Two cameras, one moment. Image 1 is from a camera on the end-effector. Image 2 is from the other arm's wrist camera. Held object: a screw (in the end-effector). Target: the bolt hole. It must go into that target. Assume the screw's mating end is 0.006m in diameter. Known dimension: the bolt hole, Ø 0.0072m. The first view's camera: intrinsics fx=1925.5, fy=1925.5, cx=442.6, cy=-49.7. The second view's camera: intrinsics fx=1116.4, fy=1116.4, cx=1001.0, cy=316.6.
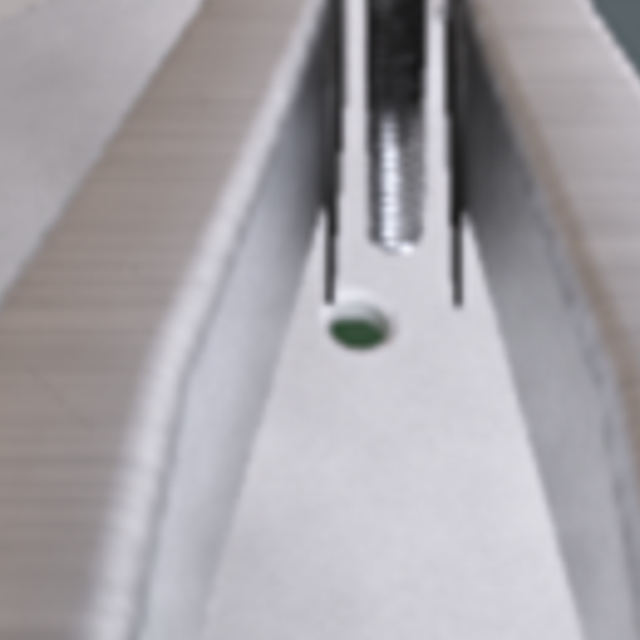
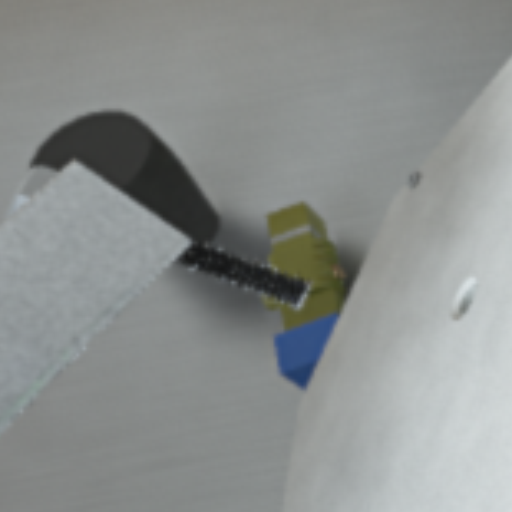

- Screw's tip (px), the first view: [395, 233]
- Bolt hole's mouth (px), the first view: [359, 319]
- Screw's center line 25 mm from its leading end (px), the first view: [396, 46]
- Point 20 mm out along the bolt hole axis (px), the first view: [387, 200]
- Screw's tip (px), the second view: [304, 295]
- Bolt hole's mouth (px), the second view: [464, 298]
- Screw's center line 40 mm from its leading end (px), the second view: [32, 195]
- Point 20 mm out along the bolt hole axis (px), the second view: [358, 258]
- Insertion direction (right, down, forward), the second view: [0.64, 0.35, 0.69]
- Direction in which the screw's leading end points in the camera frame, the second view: [0.73, 0.39, 0.56]
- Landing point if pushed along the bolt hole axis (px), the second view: [444, 343]
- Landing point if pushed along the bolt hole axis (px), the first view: [358, 388]

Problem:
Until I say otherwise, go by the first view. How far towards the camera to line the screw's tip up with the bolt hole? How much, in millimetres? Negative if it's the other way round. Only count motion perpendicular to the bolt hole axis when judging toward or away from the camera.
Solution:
-9.4

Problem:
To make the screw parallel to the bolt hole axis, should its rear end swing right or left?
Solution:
Right

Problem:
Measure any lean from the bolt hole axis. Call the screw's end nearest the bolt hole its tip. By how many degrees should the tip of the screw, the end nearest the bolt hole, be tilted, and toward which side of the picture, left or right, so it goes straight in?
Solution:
9° to the left
